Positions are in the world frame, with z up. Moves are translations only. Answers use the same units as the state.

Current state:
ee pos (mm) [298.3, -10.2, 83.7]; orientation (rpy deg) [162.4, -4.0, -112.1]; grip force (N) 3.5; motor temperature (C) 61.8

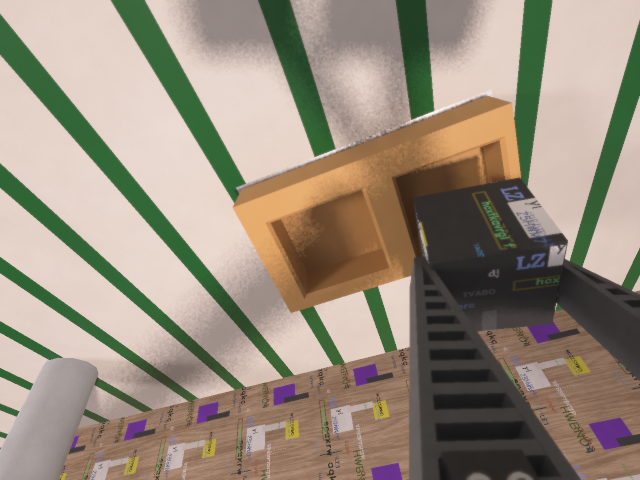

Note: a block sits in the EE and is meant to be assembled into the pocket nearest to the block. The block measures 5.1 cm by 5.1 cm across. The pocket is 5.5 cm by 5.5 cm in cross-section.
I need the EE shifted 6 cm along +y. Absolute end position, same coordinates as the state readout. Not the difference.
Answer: [298.3, 49.8, 83.7]
